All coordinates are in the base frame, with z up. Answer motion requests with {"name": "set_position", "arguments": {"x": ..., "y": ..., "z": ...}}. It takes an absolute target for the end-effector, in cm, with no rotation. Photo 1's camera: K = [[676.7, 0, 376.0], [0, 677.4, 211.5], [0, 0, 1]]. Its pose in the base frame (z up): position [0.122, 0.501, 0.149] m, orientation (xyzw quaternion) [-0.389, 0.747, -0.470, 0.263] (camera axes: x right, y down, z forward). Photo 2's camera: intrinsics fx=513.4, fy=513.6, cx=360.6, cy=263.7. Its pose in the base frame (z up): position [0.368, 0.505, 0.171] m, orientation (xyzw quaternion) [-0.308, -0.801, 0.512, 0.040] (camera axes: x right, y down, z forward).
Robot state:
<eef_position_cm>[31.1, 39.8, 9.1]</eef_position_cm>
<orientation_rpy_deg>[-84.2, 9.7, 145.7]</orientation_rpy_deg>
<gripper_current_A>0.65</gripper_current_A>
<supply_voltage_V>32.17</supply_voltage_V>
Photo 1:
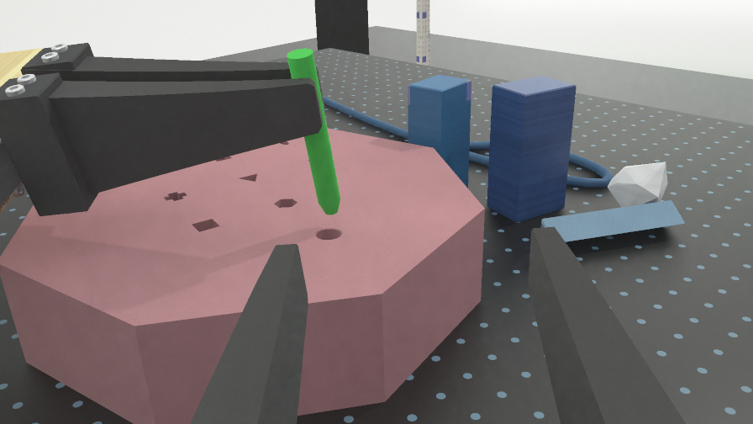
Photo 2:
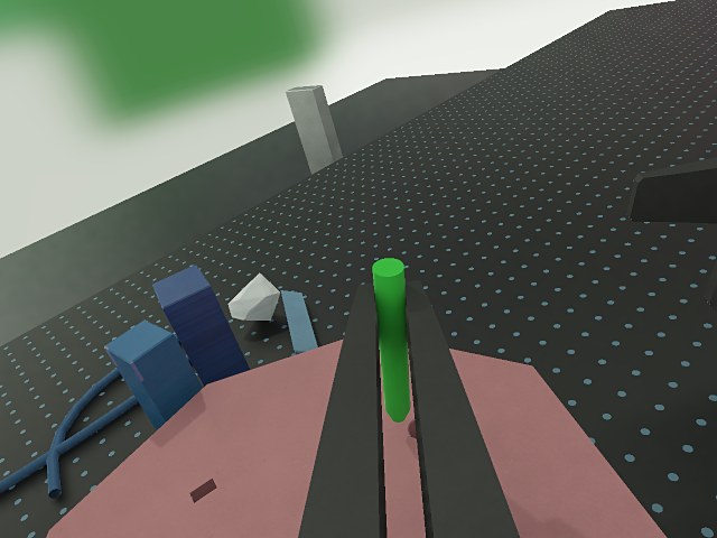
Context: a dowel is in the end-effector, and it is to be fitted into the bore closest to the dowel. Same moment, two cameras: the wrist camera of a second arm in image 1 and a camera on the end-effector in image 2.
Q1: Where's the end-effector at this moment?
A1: [31.1, 39.8, 9.1]
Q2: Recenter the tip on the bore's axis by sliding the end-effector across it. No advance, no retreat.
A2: {"name": "set_position", "arguments": {"x": 30.6, "y": 40.2, "z": 9.1}}
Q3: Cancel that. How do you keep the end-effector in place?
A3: {"name": "set_position", "arguments": {"x": 31.1, "y": 39.8, "z": 9.1}}
